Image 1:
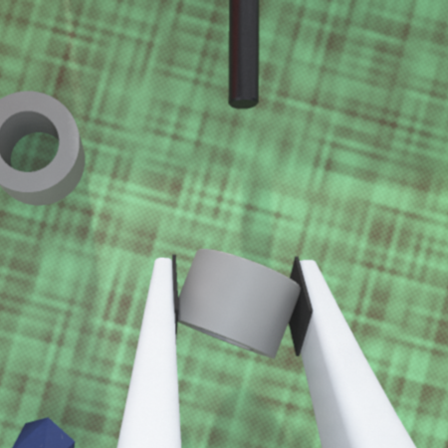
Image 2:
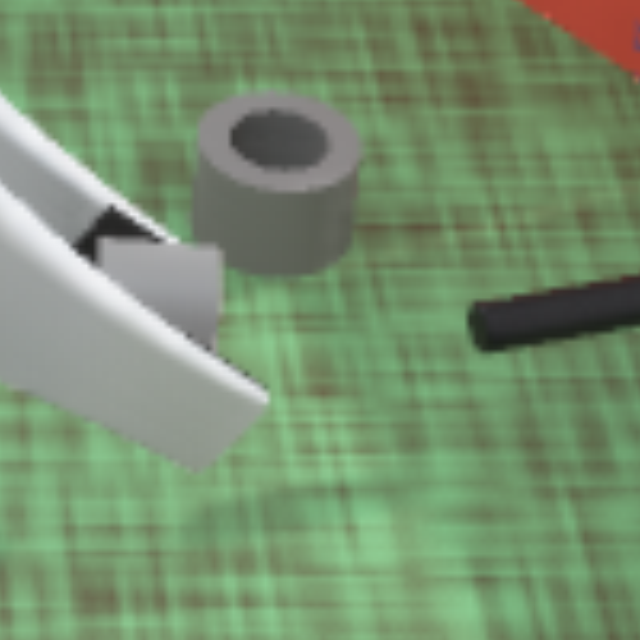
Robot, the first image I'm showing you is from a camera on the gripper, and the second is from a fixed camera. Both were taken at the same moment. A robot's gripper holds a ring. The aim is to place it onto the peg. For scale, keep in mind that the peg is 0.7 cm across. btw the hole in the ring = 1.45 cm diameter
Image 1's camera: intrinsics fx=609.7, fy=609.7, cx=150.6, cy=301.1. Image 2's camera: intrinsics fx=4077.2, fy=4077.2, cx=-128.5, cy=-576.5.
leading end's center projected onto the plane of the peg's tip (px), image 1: [249, 94]
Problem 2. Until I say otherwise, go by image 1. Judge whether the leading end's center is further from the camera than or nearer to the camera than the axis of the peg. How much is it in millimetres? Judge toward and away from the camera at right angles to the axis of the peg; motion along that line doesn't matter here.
6.1 mm nearer
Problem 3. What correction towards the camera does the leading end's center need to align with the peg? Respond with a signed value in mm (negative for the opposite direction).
-6.1
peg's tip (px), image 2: [477, 328]
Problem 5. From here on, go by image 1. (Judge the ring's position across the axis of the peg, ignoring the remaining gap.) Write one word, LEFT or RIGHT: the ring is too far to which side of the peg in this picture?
RIGHT
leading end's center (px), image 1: [248, 270]
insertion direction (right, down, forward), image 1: [0.01, -1.00, 0.04]
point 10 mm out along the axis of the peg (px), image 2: [408, 340]
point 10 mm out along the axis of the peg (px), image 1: [243, 147]
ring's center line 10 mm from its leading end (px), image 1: [231, 312]
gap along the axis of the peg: 38.6 mm
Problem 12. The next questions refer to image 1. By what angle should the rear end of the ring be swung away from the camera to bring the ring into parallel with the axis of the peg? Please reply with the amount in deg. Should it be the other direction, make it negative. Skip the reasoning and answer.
5
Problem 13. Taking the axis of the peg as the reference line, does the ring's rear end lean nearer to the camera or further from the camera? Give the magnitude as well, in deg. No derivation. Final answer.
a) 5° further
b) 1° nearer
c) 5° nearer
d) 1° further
c
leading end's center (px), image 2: [212, 339]
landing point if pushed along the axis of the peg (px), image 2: [482, 293]
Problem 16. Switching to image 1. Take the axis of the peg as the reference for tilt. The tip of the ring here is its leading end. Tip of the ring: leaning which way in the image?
Right
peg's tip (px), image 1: [243, 104]
